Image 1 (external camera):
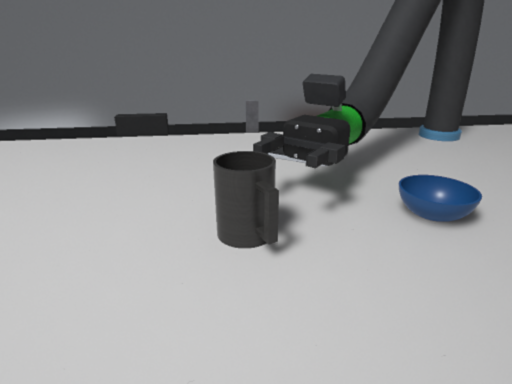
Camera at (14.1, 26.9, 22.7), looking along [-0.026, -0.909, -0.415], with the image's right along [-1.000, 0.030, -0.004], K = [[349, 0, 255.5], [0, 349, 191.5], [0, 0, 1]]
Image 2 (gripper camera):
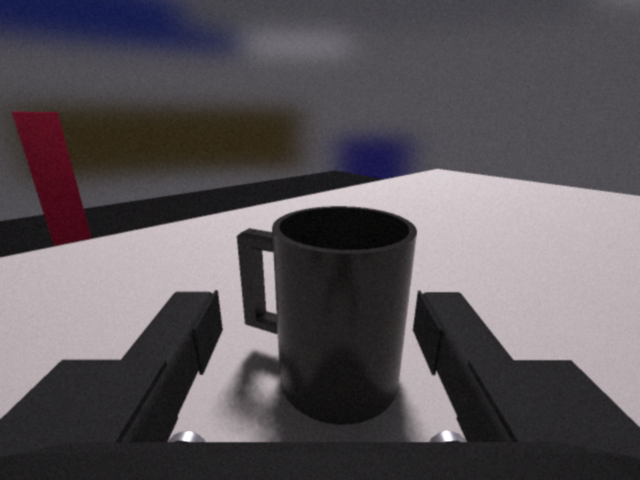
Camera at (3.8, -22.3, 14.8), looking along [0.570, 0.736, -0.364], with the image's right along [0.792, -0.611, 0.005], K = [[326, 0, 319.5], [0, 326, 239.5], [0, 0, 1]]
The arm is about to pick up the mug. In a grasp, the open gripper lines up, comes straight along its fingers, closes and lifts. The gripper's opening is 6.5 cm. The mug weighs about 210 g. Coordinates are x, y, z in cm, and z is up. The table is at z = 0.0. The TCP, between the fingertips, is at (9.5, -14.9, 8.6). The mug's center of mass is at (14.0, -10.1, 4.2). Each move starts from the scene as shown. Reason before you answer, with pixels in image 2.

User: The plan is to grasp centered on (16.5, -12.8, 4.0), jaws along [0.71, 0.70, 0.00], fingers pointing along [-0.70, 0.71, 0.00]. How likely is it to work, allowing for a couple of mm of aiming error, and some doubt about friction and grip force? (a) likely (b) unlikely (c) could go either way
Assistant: Open fingertips: (401, 360) and (391, 290)
Their height above the table: 4.0 cm
Way in: clear.
The fingers overlap it by 0.5 cm from their tips.
They meet a corner or a slope.
That's too steep for friction to hold.
Answer: b

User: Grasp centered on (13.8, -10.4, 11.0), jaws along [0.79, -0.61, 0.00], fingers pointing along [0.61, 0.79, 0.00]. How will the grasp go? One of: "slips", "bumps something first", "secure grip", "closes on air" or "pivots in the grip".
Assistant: Open fingertips: (264, 195) and (398, 195)
Their height above the table: 11.0 cm
Way in: clear.
Between the pads: nothing. They close 0.8 cm to the side of it.
Answer: closes on air
